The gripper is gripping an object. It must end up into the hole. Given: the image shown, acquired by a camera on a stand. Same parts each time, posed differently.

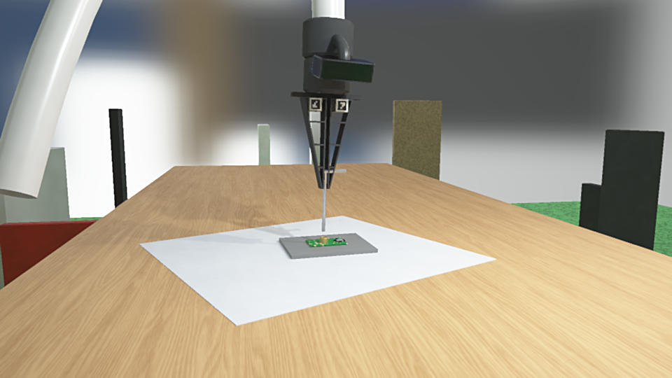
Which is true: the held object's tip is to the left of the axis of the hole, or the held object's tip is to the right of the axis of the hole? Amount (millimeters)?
left, 0.7 mm
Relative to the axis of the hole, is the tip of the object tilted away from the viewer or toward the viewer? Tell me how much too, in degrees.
away, 7°

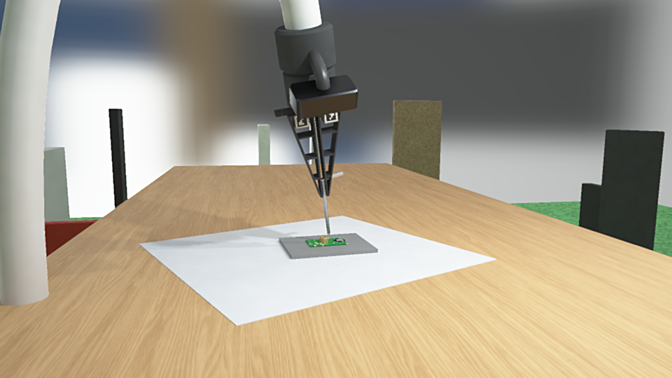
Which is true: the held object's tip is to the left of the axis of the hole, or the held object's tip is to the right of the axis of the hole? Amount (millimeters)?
right, 6.6 mm
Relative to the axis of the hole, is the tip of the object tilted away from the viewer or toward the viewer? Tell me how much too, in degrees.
away, 20°

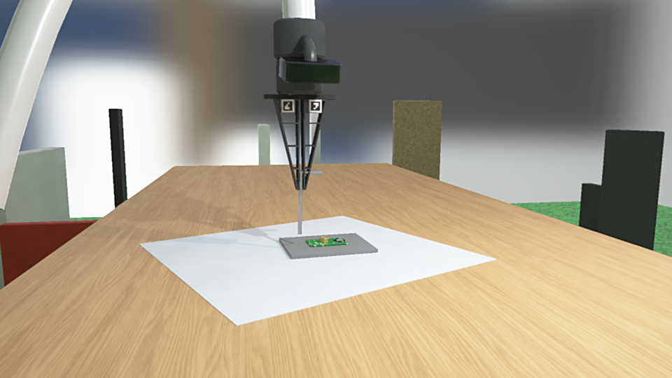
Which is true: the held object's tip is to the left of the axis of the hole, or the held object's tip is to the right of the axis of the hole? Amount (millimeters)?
left, 32.0 mm
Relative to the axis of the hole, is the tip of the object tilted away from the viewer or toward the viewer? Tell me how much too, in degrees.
toward, 4°

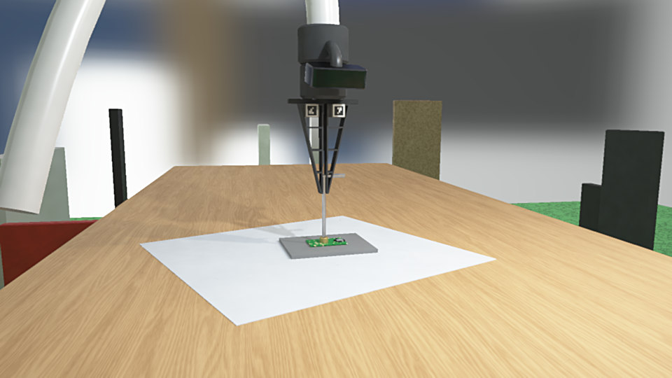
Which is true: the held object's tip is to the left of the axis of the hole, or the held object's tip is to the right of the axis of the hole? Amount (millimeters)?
0.0 mm
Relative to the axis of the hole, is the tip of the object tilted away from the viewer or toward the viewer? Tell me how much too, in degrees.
0°

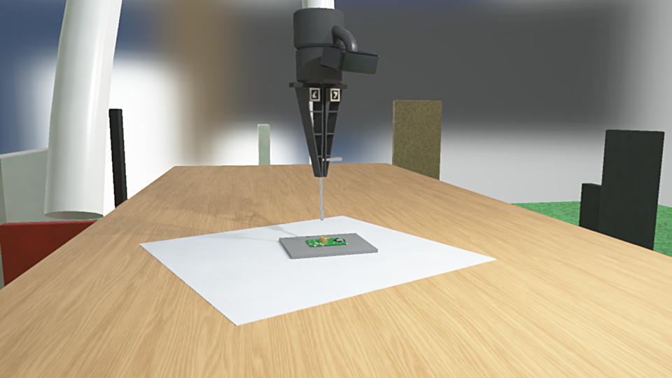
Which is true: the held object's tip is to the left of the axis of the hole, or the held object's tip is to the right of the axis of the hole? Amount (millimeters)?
left, 2.6 mm
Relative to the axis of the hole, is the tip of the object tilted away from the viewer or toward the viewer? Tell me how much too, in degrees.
away, 1°

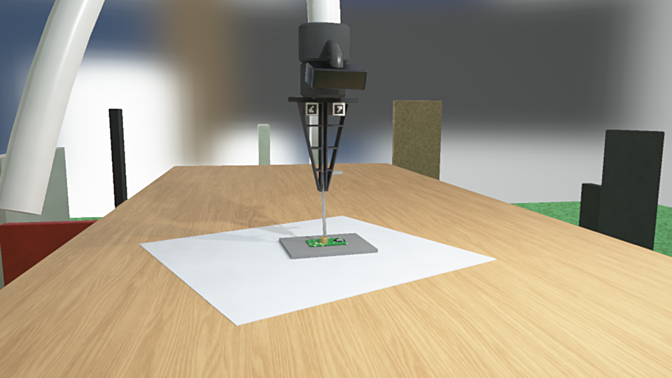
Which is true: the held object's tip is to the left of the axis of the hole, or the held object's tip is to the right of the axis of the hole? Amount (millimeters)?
right, 1.2 mm
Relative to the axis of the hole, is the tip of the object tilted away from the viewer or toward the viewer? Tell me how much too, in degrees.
toward, 2°

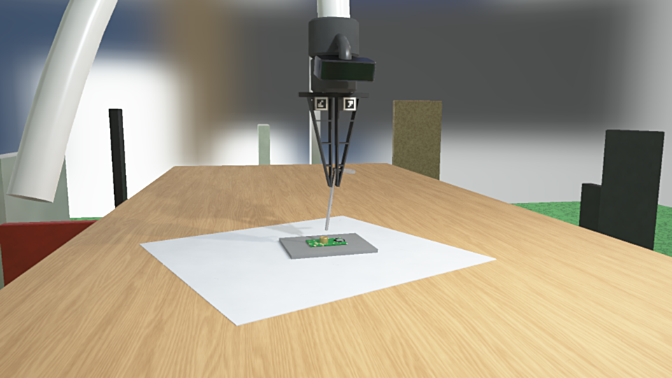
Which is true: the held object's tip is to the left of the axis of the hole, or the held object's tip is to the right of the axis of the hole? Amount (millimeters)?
right, 3.2 mm
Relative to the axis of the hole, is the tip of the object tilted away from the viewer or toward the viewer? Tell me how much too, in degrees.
toward, 2°

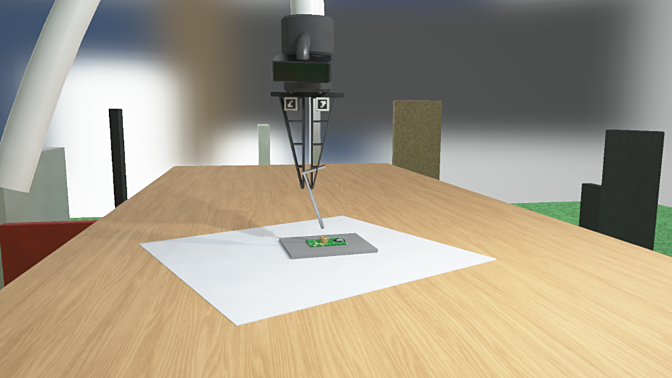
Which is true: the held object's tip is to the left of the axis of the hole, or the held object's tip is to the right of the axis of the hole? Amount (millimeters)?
left, 1.1 mm
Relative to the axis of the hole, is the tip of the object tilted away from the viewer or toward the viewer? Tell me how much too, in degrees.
away, 12°
